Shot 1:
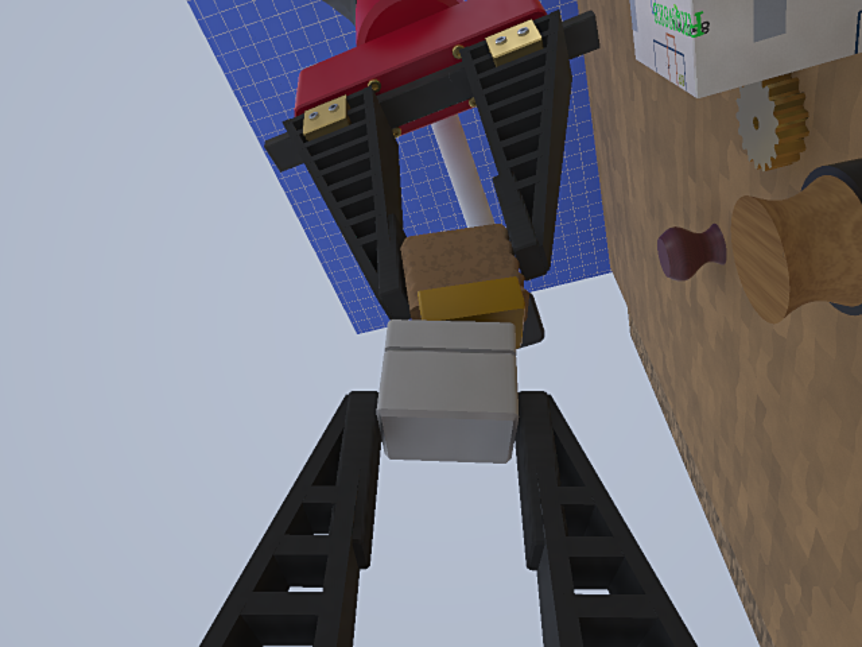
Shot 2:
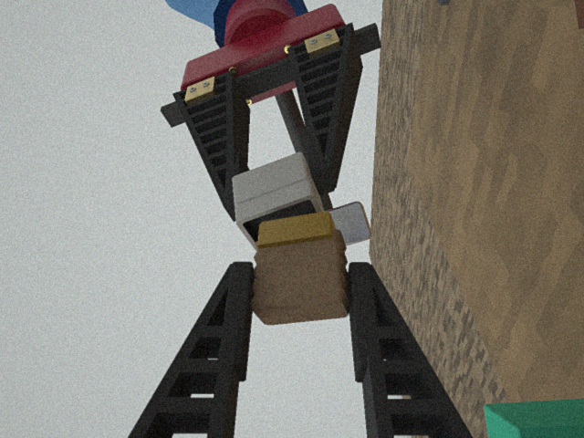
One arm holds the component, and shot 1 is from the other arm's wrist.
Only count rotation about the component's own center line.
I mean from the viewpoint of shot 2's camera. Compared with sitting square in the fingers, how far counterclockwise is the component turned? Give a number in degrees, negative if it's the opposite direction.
16

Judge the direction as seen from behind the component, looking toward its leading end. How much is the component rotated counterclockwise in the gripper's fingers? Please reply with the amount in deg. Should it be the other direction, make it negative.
16

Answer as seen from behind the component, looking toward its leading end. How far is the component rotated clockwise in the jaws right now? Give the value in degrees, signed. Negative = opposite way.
-16
